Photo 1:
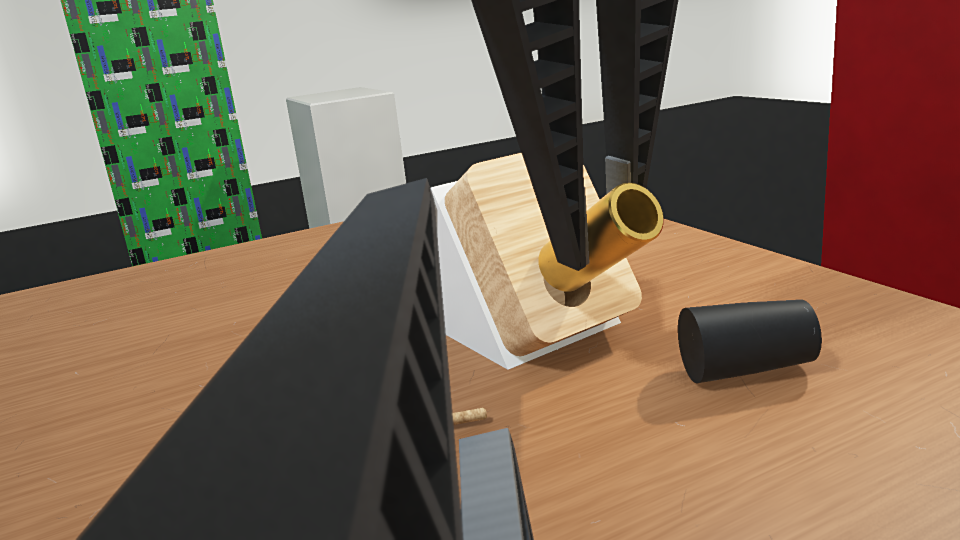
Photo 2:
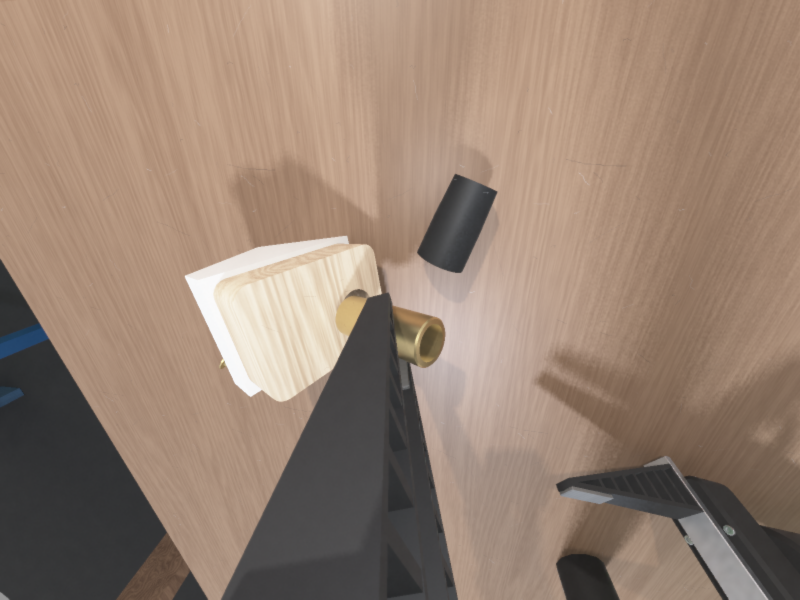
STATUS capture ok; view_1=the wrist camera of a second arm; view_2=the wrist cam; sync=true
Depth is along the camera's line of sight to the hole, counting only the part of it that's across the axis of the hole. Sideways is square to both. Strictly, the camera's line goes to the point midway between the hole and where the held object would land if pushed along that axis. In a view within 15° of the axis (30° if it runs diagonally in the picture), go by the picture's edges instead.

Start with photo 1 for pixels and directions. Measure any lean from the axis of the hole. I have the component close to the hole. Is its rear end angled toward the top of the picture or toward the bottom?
Top

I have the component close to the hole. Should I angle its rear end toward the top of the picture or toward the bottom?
Bottom

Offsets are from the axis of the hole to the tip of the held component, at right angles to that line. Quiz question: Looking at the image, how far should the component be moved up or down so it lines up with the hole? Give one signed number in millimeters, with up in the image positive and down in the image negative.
-6.0 mm

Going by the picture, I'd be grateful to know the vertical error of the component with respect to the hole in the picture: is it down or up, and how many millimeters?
Up, 6.0 mm

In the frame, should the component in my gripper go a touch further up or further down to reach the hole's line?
down
